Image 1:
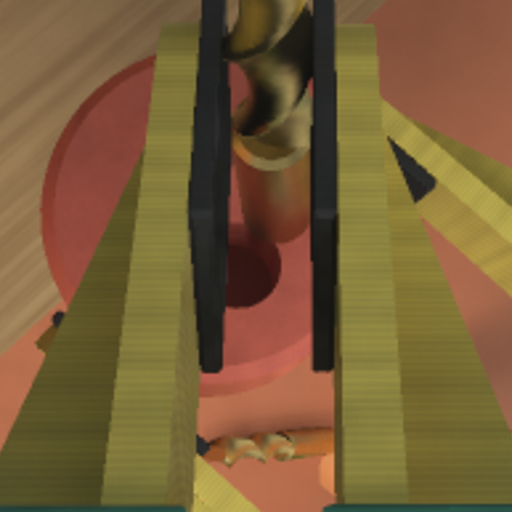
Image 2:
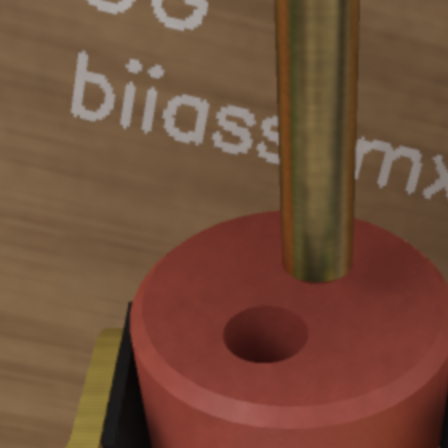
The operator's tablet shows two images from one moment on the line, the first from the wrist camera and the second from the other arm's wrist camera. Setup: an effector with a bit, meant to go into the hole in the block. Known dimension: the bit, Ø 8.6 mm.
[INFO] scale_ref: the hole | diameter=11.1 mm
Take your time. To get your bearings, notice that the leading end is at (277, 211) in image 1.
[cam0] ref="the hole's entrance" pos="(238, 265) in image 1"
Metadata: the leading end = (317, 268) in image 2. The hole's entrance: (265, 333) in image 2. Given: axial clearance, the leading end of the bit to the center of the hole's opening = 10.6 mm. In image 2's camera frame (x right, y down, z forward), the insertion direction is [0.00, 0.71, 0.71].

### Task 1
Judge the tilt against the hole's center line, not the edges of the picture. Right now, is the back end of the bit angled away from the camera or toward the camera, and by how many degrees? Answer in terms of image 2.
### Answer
Away from the camera, 6 degrees
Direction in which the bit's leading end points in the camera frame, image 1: [-0.03, 0.33, 0.94]

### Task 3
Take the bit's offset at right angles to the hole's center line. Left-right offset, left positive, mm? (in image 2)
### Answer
-6.7 mm

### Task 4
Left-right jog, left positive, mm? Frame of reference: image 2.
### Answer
6.7 mm
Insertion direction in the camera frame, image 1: [-0.11, 0.27, 0.96]
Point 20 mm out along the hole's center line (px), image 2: (259, 204)
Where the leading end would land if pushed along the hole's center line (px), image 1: (271, 225)
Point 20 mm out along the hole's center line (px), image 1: (245, 240)
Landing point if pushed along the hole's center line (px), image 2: (317, 333)

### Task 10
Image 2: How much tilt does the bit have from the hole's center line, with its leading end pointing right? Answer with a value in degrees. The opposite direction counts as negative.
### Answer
0
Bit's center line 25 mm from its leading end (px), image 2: (317, 66)
